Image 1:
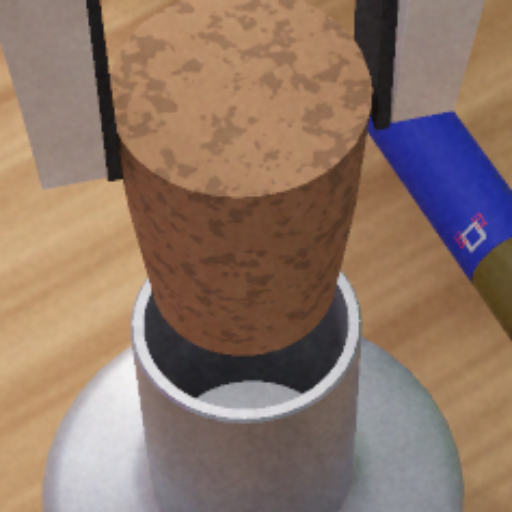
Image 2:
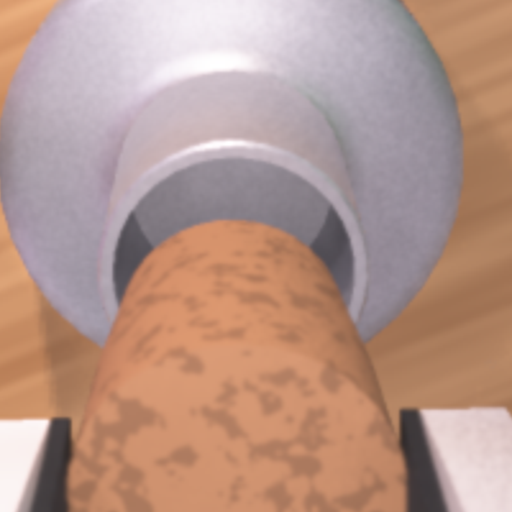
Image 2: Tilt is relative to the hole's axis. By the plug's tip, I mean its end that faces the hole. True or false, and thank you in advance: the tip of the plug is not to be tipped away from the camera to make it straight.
False
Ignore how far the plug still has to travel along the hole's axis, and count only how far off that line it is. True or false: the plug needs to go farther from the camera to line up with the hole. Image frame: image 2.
False
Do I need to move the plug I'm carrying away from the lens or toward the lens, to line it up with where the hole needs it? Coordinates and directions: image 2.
I need to move it toward the lens.
